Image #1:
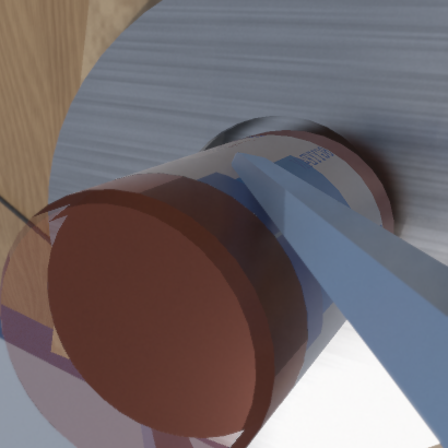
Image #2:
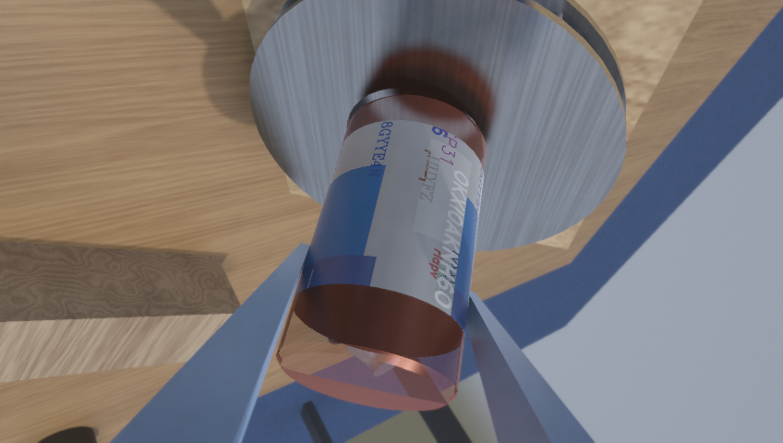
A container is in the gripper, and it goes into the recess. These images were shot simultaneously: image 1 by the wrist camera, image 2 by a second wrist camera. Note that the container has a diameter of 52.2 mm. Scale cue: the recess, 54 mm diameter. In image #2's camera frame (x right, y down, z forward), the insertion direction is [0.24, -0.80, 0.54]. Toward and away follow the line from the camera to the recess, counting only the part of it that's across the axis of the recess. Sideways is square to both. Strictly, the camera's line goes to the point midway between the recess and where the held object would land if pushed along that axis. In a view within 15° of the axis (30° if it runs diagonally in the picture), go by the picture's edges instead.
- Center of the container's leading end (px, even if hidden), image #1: (282, 226)
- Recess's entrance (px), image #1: (269, 214)
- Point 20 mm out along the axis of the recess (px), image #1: (245, 226)
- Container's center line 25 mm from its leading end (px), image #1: (249, 249)
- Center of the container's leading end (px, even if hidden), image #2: (416, 143)
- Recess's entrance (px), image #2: (414, 142)
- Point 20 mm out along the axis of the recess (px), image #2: (402, 182)
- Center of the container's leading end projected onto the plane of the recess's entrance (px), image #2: (418, 134)
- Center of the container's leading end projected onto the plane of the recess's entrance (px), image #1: (287, 223)

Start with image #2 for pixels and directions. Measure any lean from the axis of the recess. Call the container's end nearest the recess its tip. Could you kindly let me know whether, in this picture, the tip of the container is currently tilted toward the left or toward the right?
The tip is tilted toward the left.

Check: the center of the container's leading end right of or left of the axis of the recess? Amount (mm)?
0.8 mm right

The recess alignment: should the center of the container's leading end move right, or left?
Left

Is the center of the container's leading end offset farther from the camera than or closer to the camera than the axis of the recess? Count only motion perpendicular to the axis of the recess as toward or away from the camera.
Closer

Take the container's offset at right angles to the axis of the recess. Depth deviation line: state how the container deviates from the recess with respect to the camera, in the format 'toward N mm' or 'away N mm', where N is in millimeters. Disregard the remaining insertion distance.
toward 5.4 mm

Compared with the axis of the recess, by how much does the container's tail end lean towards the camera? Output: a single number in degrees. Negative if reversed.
-0.9

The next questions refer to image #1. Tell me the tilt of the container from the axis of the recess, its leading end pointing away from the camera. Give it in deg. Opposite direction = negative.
-3.0

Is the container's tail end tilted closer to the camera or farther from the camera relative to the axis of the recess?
Farther
